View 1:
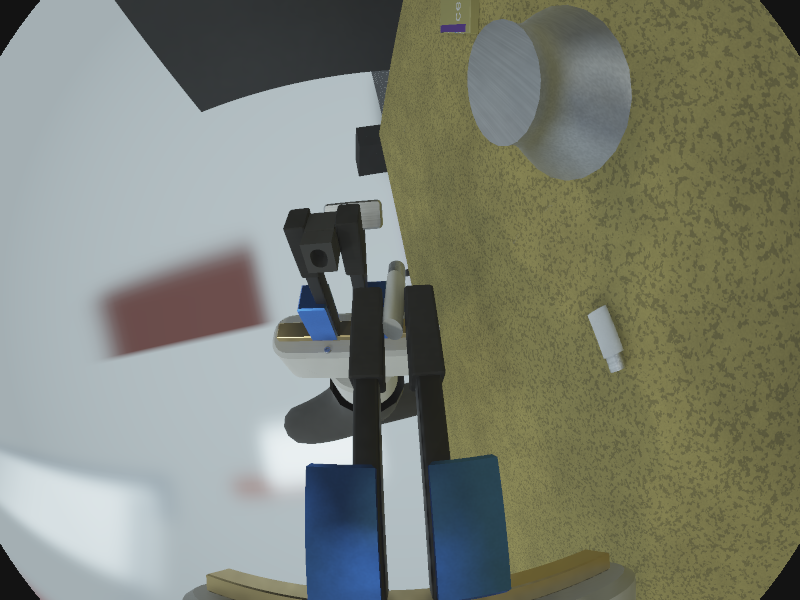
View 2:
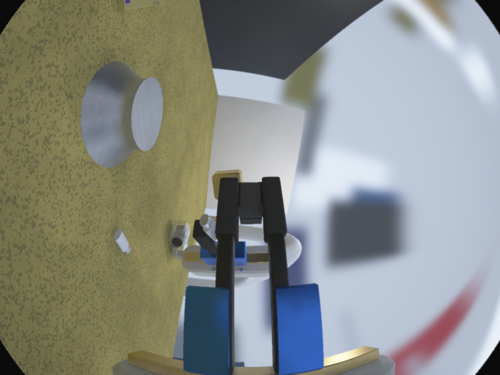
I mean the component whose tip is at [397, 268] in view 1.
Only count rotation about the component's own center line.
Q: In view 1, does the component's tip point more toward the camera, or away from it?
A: away

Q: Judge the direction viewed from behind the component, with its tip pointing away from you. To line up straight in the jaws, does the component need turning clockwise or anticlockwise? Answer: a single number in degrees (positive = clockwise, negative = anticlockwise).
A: 8

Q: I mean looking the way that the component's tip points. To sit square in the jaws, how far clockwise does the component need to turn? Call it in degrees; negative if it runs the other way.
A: 8
